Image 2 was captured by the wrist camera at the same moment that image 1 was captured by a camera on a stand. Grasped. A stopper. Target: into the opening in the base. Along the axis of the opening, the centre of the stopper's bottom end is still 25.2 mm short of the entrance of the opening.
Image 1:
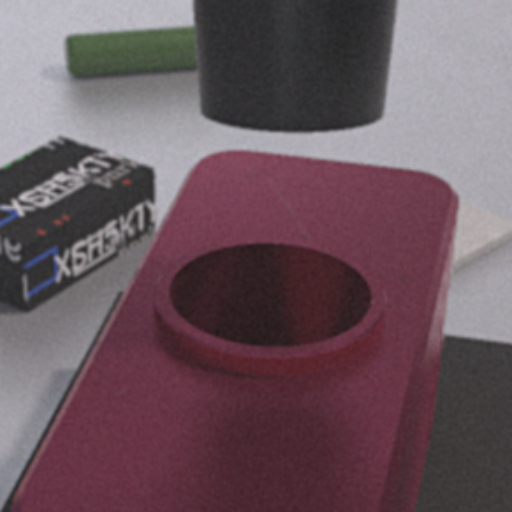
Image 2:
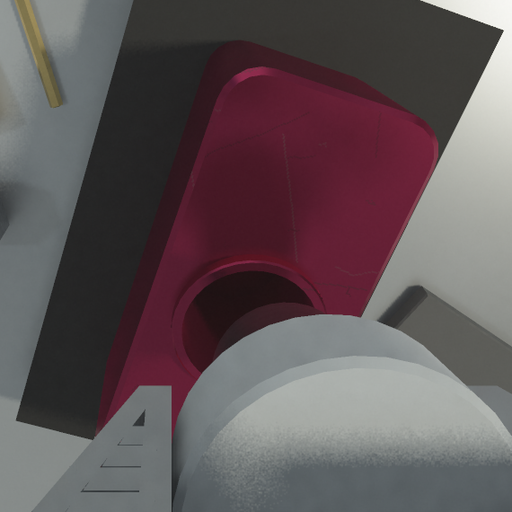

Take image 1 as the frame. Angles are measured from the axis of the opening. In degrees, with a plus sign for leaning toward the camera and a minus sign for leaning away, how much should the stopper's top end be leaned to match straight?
+12°

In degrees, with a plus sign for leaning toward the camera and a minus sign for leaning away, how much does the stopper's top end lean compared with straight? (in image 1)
-12°

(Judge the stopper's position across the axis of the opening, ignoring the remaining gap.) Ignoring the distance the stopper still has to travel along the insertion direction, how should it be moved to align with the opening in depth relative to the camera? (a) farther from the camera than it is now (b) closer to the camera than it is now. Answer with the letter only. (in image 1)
b

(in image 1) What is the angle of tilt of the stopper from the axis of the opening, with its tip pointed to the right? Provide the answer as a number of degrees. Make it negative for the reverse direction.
1
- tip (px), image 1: (292, 111)
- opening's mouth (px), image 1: (270, 292)
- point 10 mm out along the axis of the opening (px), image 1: (273, 231)
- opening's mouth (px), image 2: (249, 332)
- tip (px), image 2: (283, 371)
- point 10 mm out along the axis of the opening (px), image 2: (255, 357)
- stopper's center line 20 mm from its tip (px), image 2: (306, 424)
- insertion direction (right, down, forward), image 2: [0.00, -0.40, 0.92]
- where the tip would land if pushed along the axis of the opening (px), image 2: (265, 304)
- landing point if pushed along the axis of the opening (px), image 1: (284, 268)

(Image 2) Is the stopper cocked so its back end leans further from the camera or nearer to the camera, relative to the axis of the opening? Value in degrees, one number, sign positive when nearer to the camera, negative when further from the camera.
11
